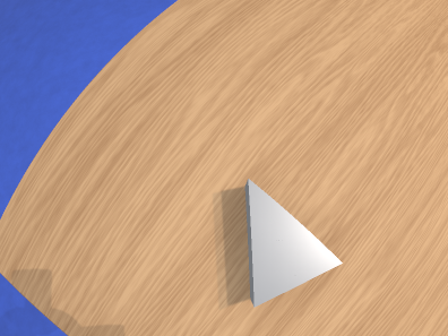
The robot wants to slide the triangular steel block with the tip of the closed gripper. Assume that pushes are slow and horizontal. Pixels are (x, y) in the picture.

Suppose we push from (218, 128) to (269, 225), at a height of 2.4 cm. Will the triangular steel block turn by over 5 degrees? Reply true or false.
false

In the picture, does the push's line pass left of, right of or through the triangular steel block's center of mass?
Through it

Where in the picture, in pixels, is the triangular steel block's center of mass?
(279, 249)

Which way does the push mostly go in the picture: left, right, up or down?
down
